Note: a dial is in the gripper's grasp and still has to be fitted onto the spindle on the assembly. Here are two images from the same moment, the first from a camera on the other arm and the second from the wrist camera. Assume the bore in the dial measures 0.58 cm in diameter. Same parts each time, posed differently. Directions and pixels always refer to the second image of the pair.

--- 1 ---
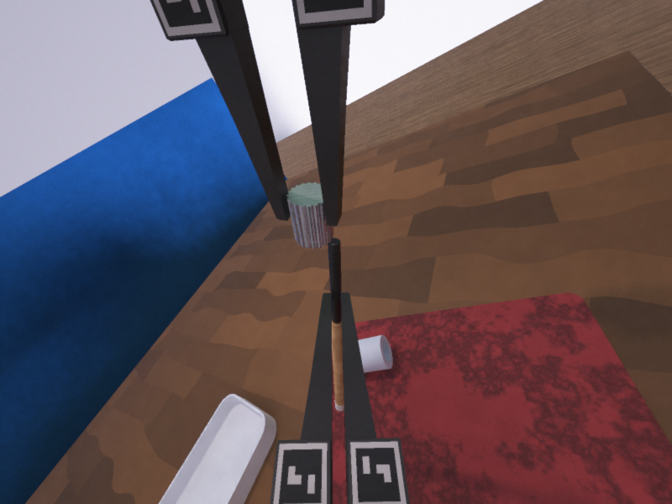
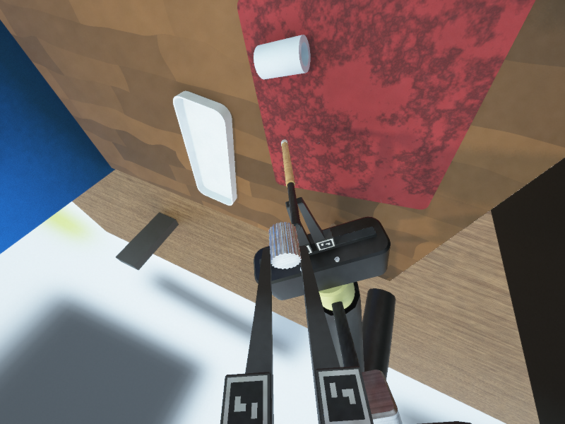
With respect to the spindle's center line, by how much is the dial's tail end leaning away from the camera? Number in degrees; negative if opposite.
10

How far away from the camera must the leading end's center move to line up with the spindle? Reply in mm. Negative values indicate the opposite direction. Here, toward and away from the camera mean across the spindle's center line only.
-0.1

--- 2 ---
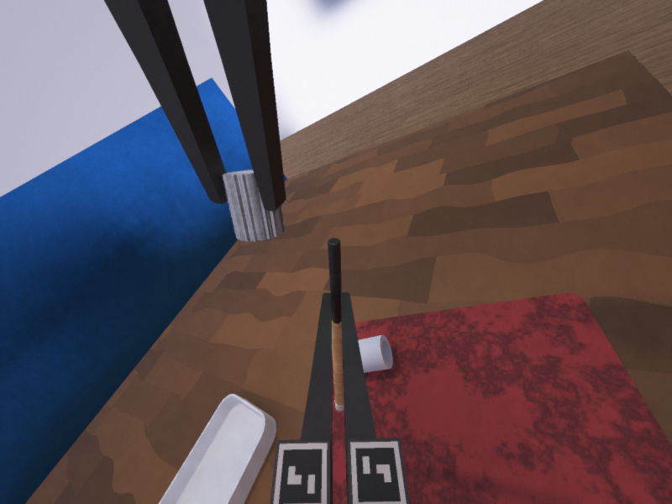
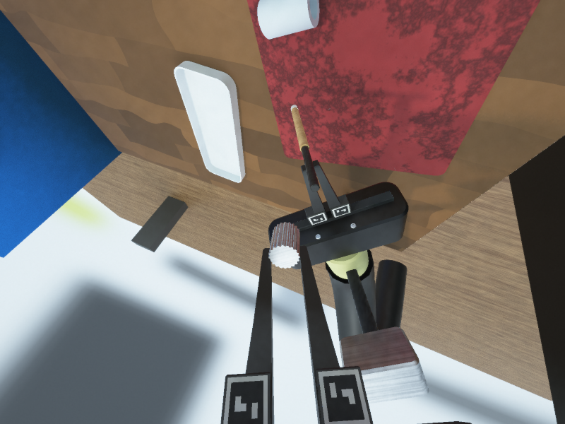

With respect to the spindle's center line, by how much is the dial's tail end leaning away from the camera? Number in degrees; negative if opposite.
-11

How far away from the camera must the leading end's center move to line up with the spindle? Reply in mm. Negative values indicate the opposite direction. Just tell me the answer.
-19.9

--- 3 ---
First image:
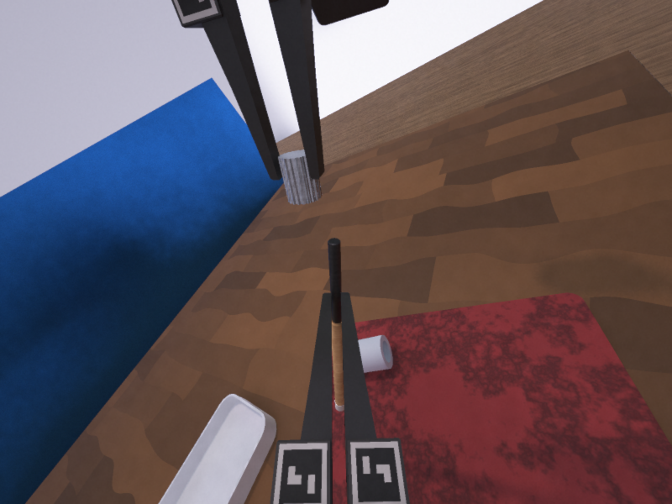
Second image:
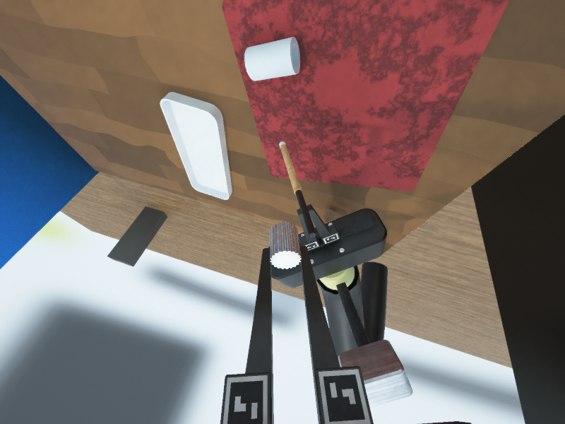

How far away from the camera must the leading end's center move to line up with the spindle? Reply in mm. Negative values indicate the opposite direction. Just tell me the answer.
22.4
